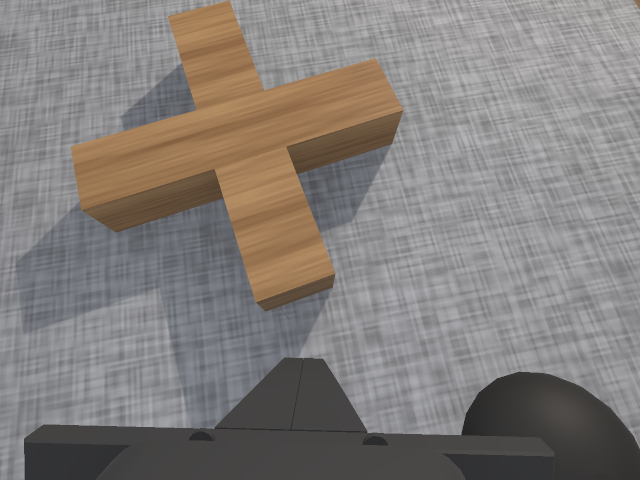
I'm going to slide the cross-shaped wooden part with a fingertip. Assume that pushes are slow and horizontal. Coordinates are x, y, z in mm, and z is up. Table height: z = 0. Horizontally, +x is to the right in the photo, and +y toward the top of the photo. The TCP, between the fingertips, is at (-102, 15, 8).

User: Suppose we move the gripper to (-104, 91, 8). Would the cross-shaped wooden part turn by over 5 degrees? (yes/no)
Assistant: yes

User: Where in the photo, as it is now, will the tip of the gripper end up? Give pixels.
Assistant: (303, 181)

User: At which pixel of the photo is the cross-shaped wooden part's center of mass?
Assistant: (246, 145)

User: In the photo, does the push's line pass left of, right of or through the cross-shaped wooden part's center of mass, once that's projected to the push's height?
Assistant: Right of it

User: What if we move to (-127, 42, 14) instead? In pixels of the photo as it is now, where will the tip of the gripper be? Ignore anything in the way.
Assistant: (238, 290)

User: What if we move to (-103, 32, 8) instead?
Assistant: (302, 318)
